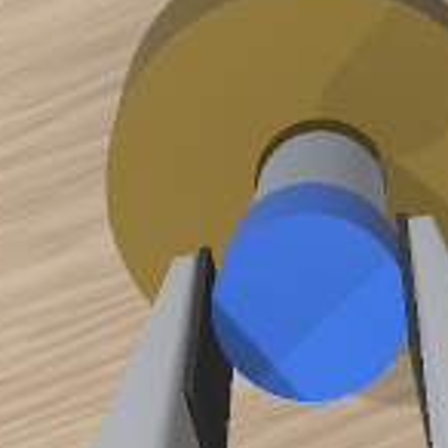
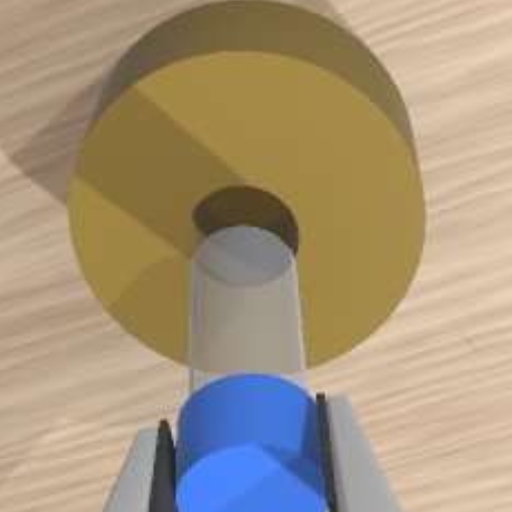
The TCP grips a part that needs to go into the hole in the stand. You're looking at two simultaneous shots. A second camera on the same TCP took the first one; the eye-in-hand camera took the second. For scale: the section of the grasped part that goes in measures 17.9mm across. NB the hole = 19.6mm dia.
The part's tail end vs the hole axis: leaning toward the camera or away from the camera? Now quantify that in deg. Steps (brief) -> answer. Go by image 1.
If it were straight, the part would be seen about 21° from end-on
It's seen about 14° from end-on
Its tail end leans 21 - 14 = 7° toward the camera, so its tip points away from the camera
So: toward, 7 degrees

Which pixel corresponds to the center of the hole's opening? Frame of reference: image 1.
(321, 182)

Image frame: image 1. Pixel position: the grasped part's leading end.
(321, 192)

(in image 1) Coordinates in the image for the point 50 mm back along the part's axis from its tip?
(311, 300)

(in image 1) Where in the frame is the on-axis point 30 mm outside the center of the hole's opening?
(331, 266)

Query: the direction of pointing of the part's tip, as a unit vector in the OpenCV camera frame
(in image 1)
[-0.02, -0.32, 0.95]

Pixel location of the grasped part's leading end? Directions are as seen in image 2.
(243, 267)

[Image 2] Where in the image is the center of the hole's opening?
(243, 238)

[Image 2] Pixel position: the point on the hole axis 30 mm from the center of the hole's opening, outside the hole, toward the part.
(235, 329)

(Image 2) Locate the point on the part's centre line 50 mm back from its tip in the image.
(252, 481)

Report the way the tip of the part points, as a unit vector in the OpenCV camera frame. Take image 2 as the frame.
[-0.07, -0.72, 0.69]

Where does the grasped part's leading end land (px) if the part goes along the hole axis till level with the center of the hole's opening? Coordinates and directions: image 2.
(244, 245)

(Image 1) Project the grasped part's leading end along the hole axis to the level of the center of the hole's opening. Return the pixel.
(319, 173)

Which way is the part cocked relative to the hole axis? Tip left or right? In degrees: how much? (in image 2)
left, 4 degrees

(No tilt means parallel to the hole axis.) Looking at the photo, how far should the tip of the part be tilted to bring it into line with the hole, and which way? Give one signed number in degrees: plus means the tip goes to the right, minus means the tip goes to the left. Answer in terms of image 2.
4°

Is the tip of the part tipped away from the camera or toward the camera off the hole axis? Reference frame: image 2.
toward
